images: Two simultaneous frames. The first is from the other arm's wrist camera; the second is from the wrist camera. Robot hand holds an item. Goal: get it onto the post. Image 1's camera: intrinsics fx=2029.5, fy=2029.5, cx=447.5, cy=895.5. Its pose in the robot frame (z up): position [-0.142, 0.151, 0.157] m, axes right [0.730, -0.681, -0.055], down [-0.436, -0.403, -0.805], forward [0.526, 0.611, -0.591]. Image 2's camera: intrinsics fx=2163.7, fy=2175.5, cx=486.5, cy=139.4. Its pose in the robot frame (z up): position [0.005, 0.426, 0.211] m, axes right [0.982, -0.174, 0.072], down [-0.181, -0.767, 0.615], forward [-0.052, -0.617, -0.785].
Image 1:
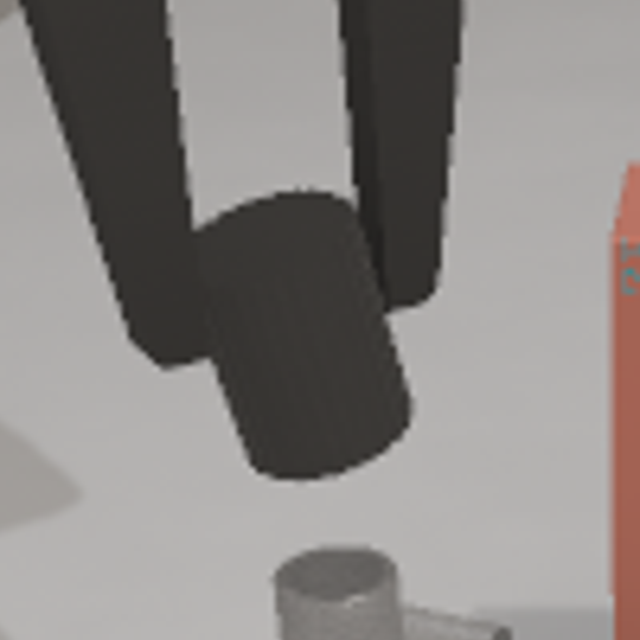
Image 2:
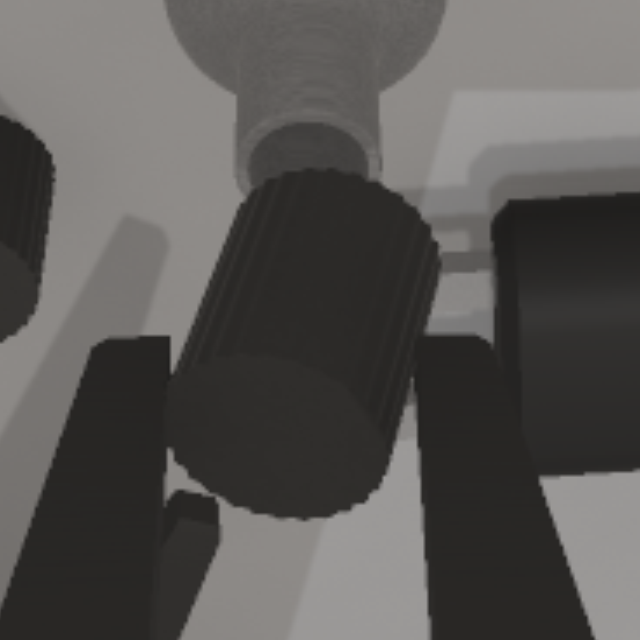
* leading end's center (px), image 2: (336, 251)
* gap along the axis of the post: 14.6 mm

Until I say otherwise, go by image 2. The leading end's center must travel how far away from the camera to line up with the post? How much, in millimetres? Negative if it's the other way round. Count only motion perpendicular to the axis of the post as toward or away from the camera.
2.9

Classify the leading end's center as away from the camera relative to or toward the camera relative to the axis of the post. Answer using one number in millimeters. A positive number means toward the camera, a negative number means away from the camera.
2.9
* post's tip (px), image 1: (335, 573)
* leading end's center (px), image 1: (329, 430)
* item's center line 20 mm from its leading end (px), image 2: (280, 420)
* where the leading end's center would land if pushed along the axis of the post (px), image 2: (333, 144)

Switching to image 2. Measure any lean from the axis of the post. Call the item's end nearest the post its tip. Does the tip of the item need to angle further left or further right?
Further left

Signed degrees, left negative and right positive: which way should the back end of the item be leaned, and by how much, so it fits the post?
+14°
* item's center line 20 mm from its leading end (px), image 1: (271, 256)
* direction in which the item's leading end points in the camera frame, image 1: [0.24, 0.69, 0.68]
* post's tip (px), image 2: (308, 169)
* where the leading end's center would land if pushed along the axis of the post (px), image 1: (341, 557)

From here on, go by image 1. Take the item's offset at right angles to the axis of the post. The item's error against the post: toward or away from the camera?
Away

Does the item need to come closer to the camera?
Yes.

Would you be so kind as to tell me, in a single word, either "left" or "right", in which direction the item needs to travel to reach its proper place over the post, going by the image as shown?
left

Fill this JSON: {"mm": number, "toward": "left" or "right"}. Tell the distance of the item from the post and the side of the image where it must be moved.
{"mm": 0.8, "toward": "left"}
